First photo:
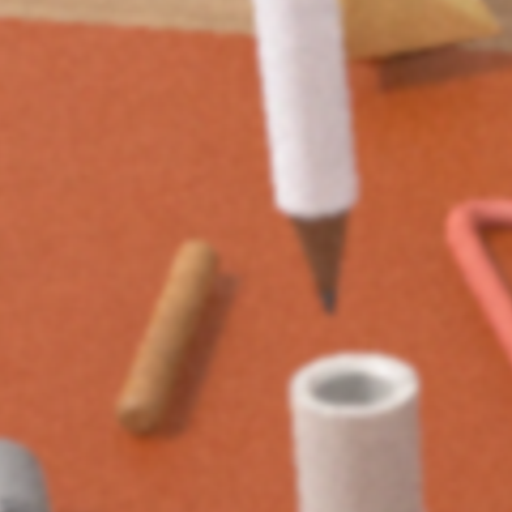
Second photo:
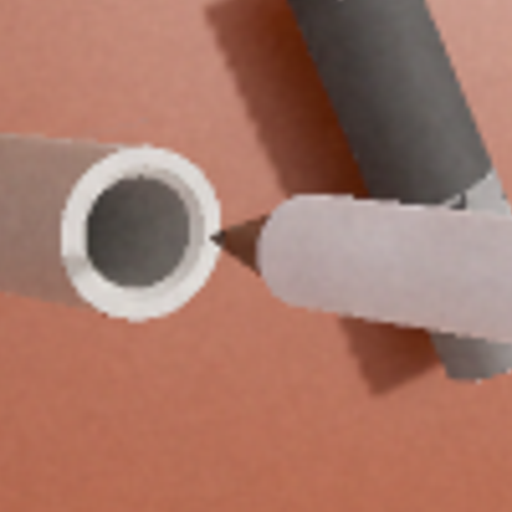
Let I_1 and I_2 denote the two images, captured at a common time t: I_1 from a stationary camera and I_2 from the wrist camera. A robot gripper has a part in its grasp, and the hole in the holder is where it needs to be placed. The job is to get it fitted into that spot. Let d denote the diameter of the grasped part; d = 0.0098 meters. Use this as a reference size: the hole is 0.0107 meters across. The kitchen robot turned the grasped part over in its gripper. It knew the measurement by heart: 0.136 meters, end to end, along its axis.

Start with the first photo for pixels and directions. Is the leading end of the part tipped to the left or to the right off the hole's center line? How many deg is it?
Right, 2°
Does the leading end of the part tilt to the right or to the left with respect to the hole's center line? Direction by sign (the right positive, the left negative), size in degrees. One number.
2
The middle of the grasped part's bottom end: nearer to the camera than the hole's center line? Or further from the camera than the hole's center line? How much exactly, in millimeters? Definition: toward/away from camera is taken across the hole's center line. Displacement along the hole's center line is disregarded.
Further, 0.6 mm
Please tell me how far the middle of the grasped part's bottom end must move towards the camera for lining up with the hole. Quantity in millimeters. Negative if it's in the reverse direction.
0.6
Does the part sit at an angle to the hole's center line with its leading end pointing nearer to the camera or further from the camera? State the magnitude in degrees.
Nearer, 1°
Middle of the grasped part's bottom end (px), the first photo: (330, 315)
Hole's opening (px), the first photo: (354, 384)
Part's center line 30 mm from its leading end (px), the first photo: (306, 91)
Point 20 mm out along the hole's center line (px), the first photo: (345, 242)
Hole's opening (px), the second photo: (142, 233)
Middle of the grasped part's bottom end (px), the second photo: (215, 237)
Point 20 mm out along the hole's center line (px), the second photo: (243, 248)
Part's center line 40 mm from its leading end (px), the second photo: (467, 272)
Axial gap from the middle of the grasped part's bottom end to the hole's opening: 9.7 mm
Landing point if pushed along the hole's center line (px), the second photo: (167, 230)
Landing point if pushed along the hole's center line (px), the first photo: (335, 383)
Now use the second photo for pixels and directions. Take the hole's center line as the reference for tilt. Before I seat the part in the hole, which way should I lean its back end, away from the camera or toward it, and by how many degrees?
Toward the camera, by 2 degrees.
